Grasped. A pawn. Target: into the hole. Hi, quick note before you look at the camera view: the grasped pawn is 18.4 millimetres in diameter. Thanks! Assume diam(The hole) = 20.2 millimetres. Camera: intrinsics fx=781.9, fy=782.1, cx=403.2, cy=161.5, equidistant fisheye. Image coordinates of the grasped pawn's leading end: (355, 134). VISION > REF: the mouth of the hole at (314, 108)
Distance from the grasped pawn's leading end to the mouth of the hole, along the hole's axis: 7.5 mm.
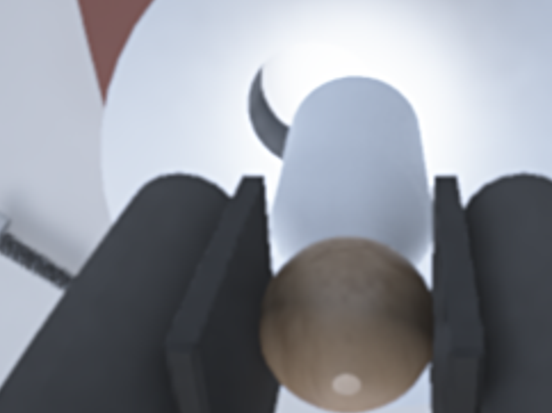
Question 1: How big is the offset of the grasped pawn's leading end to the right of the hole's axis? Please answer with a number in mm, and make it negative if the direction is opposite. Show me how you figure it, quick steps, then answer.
Leading end at (355, 134), hole at (314, 108)
Gap along the axis ≈ 7.5 mm
Pushed straight in, it lands at (357, 116)
Its miss has a component of 44.5 px to the right
Scale that way ≈ 6.72 px/mm
Offset = 44.5 / 6.72 = 6.6 mm
=> +6.6

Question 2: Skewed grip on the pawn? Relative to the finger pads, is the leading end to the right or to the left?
Left

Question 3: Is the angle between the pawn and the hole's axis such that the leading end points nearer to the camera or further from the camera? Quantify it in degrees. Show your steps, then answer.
If it were straight, the pawn would be seen about 22° from end-on
It's seen about 24° from end-on
Its rear end leans 24 - 22 = 2° further from the camera, so its leading end points nearer to the camera
=> Nearer, 2°

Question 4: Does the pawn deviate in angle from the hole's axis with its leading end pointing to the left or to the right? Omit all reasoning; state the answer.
Left
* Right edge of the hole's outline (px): (380, 121)
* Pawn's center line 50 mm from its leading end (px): (346, 377)
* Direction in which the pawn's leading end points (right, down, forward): [-0.04, -0.44, 0.90]
